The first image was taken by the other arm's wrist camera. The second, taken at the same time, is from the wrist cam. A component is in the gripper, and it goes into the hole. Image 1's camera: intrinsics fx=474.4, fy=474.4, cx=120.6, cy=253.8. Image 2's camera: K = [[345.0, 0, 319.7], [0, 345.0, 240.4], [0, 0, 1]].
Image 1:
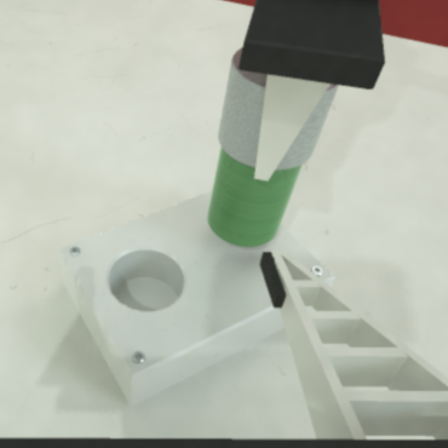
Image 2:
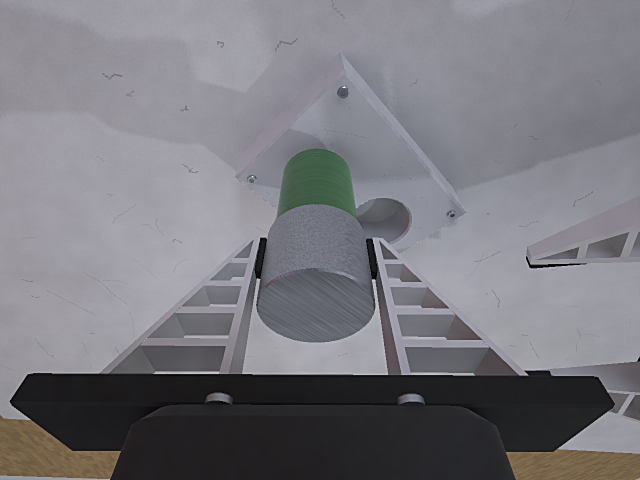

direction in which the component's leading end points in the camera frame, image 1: [0.00, 0.65, 0.76]
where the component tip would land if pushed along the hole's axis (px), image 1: (238, 236)
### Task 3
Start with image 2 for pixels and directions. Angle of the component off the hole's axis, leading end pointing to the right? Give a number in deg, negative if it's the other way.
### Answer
+1
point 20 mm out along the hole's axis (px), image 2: (386, 252)
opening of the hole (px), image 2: (379, 224)
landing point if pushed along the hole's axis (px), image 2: (316, 168)
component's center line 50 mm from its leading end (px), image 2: (316, 269)
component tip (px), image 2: (317, 180)
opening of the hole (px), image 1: (146, 277)
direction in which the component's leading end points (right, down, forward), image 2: [0.00, -0.66, 0.75]
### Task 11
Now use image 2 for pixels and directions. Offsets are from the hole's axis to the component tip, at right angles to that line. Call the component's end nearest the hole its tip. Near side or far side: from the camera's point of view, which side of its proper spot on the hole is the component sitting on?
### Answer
Near side
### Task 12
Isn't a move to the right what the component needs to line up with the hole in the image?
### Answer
Yes
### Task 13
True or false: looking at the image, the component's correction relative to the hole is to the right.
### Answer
True
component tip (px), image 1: (242, 220)
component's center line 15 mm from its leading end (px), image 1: (250, 191)
